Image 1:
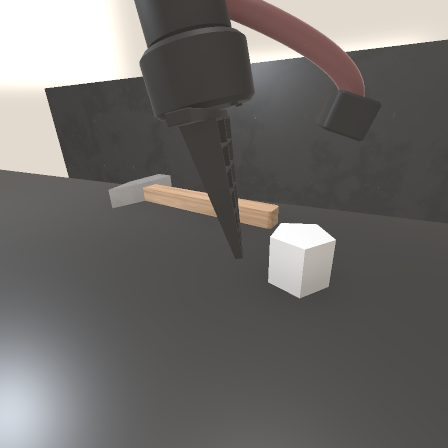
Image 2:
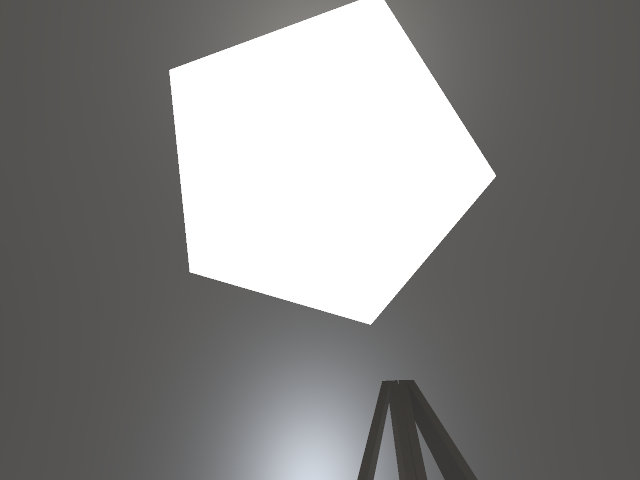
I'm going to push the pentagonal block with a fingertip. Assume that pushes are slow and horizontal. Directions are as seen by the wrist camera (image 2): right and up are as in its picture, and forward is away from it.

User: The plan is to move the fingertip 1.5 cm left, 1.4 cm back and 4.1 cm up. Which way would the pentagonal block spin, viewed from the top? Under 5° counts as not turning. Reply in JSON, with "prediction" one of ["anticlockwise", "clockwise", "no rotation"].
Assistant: {"prediction": "no rotation"}
